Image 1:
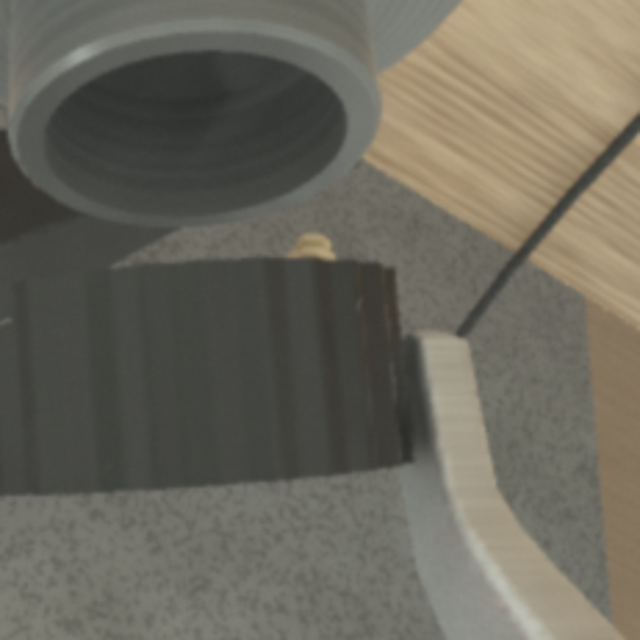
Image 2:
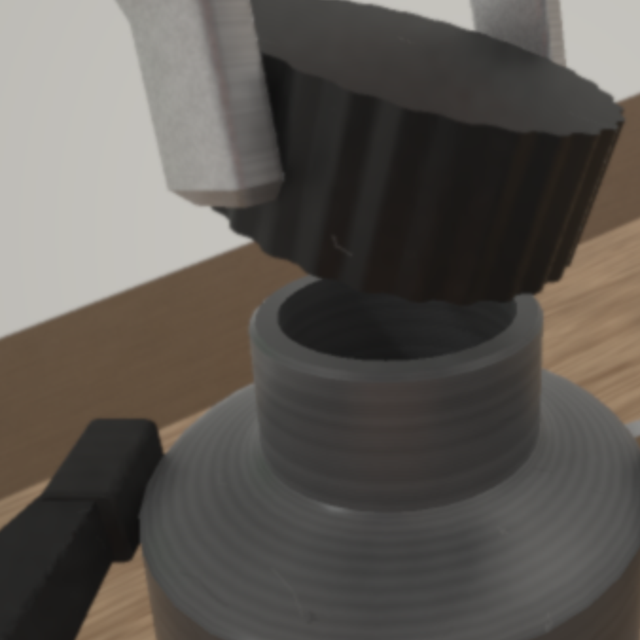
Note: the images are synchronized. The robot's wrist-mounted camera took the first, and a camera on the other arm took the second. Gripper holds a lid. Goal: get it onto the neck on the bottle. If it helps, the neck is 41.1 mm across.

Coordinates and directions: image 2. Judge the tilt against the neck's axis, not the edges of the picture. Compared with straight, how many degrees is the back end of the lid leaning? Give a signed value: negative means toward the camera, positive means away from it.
-10°
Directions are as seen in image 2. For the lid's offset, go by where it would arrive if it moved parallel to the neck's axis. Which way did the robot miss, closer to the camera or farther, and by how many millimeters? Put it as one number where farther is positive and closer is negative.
-4.7 mm
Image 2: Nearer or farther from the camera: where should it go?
farther
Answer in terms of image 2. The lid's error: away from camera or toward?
Toward the camera.
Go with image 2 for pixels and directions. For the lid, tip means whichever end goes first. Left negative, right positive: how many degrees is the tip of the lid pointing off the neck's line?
-14°
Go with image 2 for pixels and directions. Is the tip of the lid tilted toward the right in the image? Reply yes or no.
no
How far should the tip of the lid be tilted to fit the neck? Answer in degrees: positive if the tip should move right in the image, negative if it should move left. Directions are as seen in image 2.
+14°
